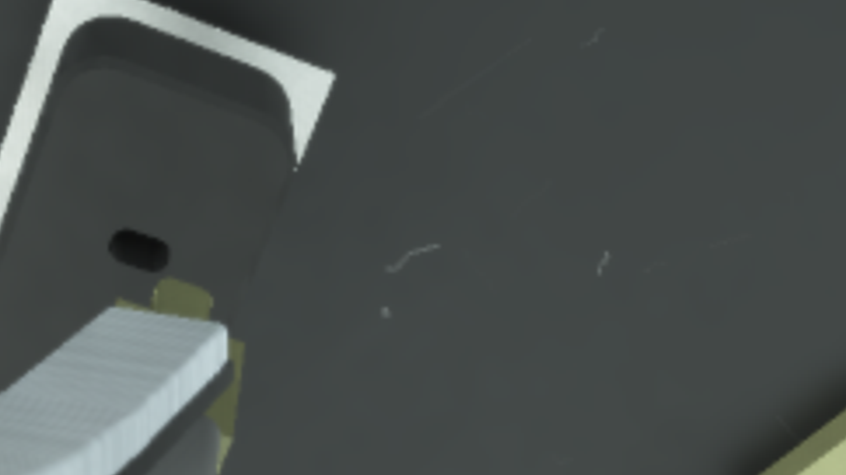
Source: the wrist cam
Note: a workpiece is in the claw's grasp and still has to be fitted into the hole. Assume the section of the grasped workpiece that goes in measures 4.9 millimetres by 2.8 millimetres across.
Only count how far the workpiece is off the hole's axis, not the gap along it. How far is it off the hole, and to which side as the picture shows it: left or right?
4.0 mm to the right
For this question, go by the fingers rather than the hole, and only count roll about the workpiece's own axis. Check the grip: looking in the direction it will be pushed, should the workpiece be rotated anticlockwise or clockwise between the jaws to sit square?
It should be rotated anticlockwise between the jaws.
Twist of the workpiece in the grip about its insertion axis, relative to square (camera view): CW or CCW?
CW
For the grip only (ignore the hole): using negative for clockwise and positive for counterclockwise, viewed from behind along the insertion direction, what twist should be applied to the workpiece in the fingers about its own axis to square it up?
19°
